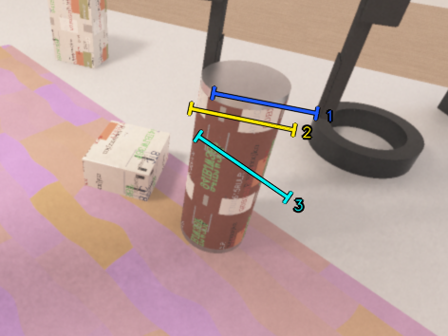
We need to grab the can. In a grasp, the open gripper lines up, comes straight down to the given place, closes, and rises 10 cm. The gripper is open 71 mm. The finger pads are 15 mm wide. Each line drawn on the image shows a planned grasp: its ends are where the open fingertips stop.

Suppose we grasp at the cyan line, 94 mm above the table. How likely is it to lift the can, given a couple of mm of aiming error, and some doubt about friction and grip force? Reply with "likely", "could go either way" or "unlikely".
unlikely
